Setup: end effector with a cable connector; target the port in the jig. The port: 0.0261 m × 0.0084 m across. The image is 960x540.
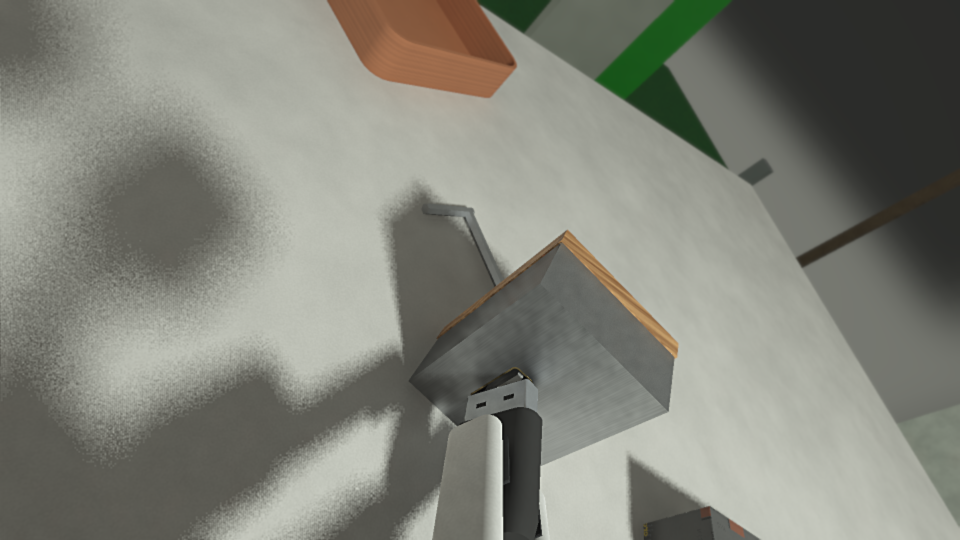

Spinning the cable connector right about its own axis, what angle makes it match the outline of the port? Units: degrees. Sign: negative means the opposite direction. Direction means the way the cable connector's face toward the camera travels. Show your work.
Across its tip, its midline runs from (472, 401) to (533, 384)
Matched to the port, that would run from (480, 407) to (526, 378)
So it's rolled about 17° right
Answer: -17
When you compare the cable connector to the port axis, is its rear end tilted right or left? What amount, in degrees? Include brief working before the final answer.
Tip at (502, 393)
10 mm back along its center line: (499, 418)
If it were straight, that would be at (492, 413)
The difference has a component of 8.4 px right
At about 3.03 px/mm, that's 8.4 / 3.03 = 2.8 mm
Its rear end leans asin(2.8 / 10) = 16° that way, so its tip points left
Answer: 16 degrees right
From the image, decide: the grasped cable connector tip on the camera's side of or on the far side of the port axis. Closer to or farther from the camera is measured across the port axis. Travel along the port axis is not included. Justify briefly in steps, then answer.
Tip at (502, 393), port at (500, 389)
Gap along the axis ≈ 3.6 mm
Pushed straight in, it lands at (505, 386)
Its miss has a component of 5.3 px towards the camera
Scale that way ≈ 1.92 px/mm
Offset = 5.3 / 1.92 = 2.8 mm
Answer: camera's side
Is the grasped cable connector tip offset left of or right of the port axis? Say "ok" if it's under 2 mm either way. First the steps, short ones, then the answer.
Tip at (502, 393), port at (500, 389)
Gap along the axis ≈ 3.6 mm
Pushed straight in, it lands at (505, 386)
Its miss has a component of 3.2 px right
Scale that way ≈ 2.84 px/mm
Offset = 3.2 / 2.84 = 1.1 mm
Answer: ok
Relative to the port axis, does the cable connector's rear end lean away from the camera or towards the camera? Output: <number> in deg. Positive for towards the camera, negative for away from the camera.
-5
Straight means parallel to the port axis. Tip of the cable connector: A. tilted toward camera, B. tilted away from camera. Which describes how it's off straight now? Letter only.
A
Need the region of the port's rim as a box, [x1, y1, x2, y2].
[470, 367, 533, 410]
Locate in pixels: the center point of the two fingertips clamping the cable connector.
(497, 467)
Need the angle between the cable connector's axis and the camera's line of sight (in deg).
55
